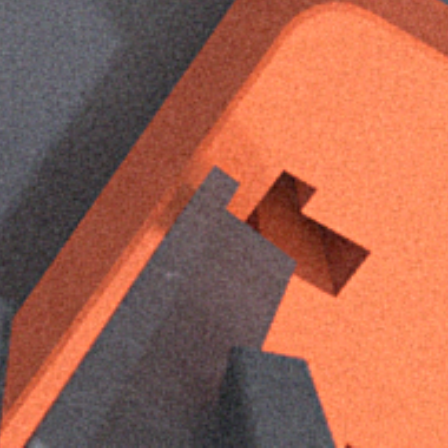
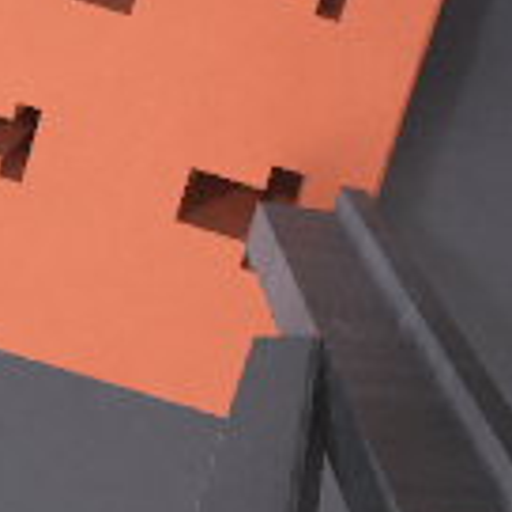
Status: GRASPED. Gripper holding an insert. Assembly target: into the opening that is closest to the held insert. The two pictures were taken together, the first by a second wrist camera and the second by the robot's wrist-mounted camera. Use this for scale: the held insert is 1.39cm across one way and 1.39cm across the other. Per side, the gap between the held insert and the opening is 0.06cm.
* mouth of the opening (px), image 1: (301, 246)
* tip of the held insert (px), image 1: (233, 243)
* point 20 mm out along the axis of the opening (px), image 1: (323, 357)
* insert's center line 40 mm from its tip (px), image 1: (132, 430)
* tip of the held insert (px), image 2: (301, 229)
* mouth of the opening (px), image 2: (237, 210)
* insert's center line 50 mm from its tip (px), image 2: (433, 492)
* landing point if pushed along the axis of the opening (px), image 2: (303, 216)
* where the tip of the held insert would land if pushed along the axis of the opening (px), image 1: (231, 223)
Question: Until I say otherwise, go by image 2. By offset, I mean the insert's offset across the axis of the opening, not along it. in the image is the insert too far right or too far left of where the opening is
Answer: too far right
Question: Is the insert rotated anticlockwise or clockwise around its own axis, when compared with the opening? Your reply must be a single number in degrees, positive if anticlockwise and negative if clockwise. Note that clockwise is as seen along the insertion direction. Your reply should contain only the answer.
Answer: 1
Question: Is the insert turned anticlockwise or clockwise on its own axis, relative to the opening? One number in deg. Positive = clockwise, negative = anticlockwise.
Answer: -1
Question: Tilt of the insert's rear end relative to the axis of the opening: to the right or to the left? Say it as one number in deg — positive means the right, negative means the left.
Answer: 19
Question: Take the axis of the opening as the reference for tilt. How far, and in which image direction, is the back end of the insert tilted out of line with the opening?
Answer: 19° to the right
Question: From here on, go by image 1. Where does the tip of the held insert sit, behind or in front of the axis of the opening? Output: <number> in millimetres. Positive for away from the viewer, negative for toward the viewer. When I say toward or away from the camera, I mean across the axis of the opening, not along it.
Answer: -4.3
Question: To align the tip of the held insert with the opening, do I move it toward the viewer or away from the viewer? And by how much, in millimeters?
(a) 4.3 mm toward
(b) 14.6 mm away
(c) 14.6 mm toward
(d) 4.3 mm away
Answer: d
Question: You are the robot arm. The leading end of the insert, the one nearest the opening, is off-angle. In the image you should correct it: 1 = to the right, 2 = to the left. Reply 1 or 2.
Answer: 2
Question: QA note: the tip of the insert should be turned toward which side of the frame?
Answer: Left
